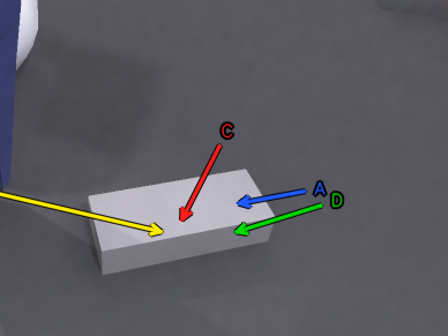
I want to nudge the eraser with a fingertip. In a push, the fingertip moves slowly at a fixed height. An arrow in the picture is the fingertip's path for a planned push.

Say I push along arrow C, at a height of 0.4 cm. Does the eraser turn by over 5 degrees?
Yes
